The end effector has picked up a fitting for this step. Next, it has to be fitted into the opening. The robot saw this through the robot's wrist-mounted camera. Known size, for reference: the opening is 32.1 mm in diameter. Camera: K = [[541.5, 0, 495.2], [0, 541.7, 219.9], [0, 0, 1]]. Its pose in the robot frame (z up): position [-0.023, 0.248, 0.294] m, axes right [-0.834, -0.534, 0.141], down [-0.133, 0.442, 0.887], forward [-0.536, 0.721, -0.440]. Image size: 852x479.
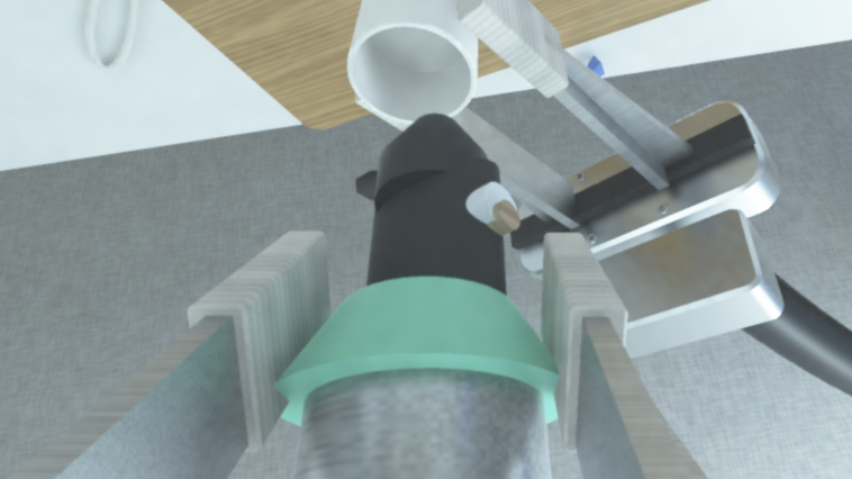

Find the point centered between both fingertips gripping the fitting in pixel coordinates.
[436, 285]
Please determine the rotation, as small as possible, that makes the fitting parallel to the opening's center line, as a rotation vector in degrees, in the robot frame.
[0, 3, 0]
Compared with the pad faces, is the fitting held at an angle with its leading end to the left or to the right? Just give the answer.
Left
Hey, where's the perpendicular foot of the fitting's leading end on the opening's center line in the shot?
[408, 111]
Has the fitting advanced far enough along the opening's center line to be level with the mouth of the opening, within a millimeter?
No
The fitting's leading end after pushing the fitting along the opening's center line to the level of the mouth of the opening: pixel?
[439, 97]
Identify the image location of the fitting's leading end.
[436, 130]
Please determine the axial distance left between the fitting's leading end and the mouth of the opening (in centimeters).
1.30 cm
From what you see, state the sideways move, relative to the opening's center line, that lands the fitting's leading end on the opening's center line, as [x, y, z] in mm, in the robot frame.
[9.1, -2.3, -2.1]
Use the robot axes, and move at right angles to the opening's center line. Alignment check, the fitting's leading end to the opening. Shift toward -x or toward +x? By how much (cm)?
+x, 0.91 cm
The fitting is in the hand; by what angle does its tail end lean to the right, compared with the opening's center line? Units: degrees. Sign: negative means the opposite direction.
2
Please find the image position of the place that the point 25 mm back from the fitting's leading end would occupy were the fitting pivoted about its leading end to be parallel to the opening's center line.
[429, 204]
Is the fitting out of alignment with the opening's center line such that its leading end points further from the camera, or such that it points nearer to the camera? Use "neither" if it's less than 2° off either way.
neither
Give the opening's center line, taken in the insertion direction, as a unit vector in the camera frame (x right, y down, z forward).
[0.00, -0.81, 0.59]
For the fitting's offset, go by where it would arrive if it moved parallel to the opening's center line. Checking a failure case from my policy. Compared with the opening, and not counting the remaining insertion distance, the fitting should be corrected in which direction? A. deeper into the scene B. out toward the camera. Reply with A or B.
B
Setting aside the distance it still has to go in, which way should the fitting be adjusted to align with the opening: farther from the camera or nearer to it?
Nearer
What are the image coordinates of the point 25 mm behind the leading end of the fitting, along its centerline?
[433, 206]
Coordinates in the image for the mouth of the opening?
[412, 78]
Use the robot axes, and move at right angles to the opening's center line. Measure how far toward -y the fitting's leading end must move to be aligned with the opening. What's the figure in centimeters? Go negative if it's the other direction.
0.23
